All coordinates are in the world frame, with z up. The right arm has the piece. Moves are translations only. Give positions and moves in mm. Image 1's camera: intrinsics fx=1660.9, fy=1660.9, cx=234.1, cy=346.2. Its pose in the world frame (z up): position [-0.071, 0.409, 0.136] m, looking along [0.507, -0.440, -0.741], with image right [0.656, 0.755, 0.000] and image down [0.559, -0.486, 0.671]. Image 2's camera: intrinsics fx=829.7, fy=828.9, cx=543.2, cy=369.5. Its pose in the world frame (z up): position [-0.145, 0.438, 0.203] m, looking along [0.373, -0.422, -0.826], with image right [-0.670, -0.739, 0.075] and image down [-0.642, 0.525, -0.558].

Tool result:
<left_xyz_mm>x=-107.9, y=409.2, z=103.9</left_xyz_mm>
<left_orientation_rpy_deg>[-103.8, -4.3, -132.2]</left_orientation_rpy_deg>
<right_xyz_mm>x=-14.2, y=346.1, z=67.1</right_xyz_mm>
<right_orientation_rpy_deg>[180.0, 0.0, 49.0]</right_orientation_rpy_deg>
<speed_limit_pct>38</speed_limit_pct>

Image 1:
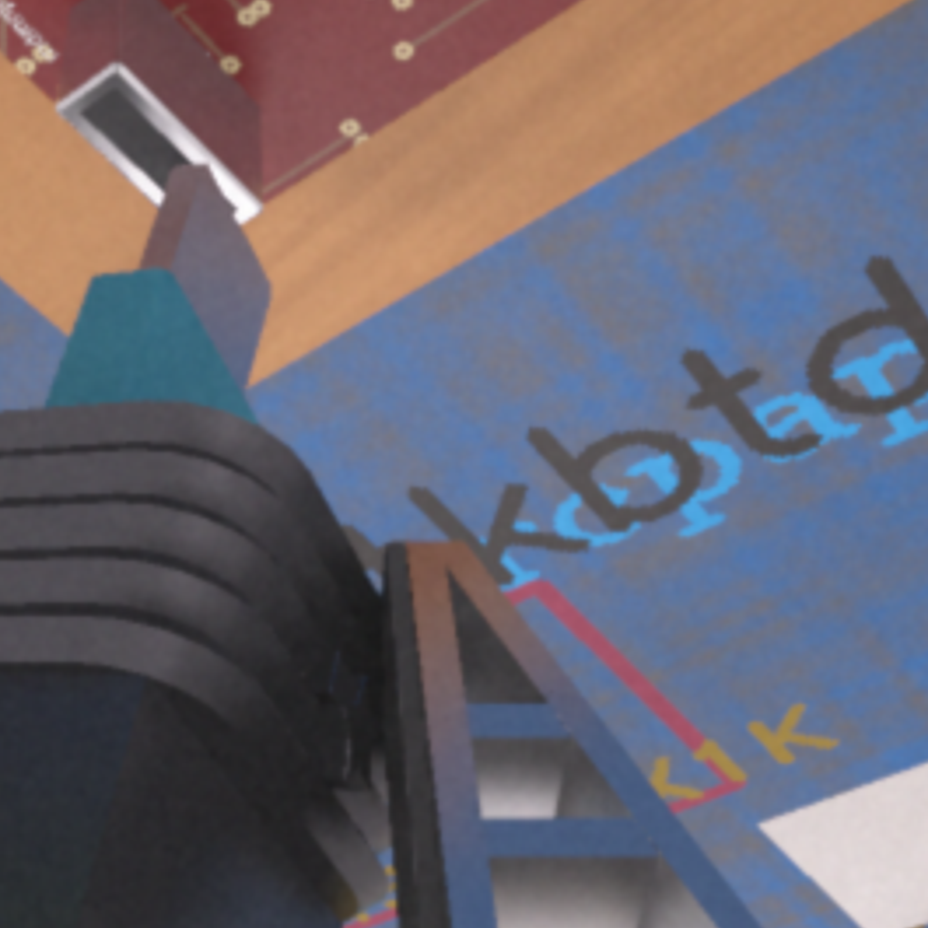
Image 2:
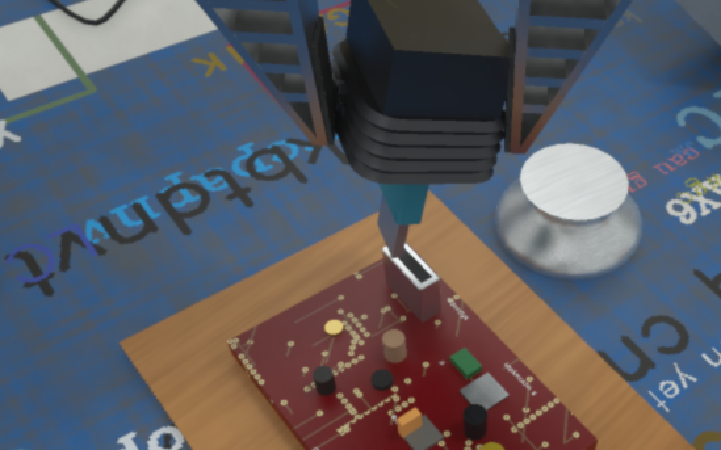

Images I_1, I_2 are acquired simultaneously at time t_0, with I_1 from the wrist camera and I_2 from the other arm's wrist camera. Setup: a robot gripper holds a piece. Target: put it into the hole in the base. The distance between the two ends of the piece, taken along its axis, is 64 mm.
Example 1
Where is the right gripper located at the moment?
x=-14.2, y=346.1, z=67.1
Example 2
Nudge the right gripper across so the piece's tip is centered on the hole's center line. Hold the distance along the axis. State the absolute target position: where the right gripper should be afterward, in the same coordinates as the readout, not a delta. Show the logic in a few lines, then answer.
Now at x=-14.2, y=346.1, z=67.1
Move by x=-3.7, y=-3.8, z=0.0
x: -14.2 - 3.7 = -17.9
y: 346.1 - 3.8 = 342.3
z: 67.1 + 0.0 = 67.1
So: x=-17.9, y=342.3, z=67.1
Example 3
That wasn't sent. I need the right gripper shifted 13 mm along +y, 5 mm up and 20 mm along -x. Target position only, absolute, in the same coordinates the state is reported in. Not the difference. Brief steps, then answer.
Now at x=-14.2, y=346.1, z=67.1
Move by x=-20.0, y=13.0, z=5.0
x: -14.2 - 20.0 = -34.2
y: 346.1 + 13.0 = 359.1
z: 67.1 + 5.0 = 72.1
So: x=-34.2, y=359.1, z=72.1
